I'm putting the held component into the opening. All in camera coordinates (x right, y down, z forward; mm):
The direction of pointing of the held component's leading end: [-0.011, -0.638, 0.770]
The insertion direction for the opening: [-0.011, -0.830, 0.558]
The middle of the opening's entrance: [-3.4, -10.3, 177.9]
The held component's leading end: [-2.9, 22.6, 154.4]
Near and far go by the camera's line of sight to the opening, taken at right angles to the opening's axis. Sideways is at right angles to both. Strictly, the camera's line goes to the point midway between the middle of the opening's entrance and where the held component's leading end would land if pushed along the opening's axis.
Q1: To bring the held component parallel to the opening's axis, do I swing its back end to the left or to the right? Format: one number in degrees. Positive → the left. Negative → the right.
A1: -0.2

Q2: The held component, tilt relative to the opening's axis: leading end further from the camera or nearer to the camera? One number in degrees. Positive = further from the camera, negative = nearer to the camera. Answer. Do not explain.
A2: 16.4

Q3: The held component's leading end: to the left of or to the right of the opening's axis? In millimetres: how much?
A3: 0.0 mm

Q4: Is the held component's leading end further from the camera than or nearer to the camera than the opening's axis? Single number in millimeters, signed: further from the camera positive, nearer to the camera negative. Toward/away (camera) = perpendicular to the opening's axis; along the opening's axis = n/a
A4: -1.1
